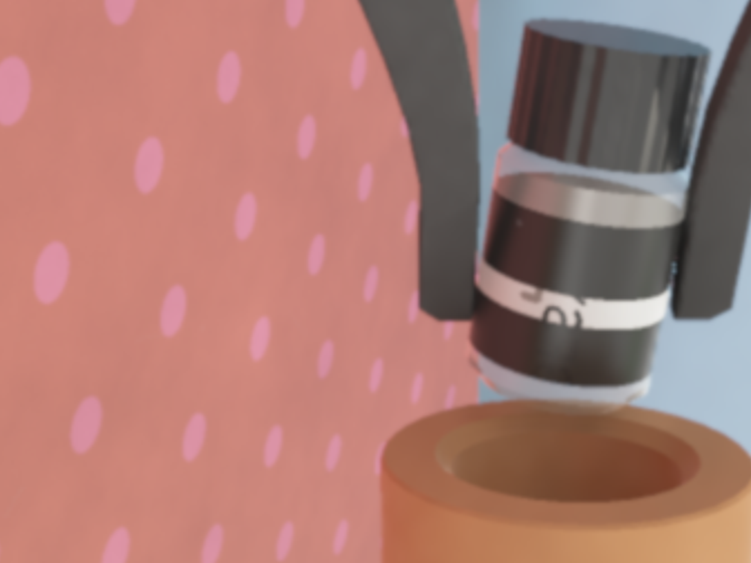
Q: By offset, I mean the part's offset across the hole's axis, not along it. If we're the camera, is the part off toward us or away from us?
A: away from us
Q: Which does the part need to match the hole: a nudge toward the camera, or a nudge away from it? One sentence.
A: It needs a nudge toward the camera.
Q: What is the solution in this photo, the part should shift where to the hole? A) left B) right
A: B
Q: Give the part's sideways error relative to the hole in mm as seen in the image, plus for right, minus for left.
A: -1.4 mm
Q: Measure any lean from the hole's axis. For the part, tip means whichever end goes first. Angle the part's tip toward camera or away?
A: toward
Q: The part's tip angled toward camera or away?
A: away
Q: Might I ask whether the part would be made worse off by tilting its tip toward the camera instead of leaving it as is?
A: No
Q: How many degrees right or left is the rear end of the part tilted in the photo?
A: 8° right.
